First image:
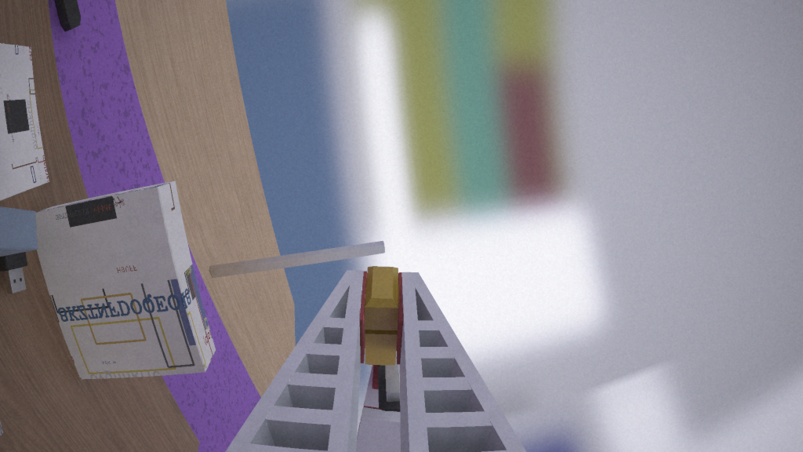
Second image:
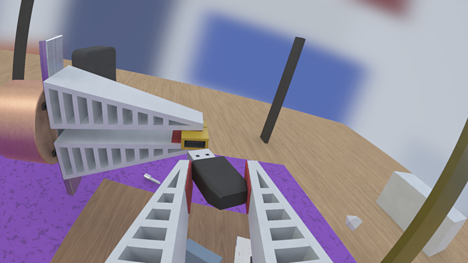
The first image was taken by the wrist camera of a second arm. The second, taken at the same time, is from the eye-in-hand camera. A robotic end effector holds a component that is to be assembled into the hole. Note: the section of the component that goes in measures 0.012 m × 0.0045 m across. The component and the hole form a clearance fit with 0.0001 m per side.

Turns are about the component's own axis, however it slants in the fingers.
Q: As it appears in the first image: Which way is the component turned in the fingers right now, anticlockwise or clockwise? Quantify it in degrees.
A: 9 deg anticlockwise
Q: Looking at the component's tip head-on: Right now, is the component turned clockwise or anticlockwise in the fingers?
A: Anticlockwise
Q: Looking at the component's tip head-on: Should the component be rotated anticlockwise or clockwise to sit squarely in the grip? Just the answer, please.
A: Clockwise
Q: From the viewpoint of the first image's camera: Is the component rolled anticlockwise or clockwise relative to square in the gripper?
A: Anticlockwise
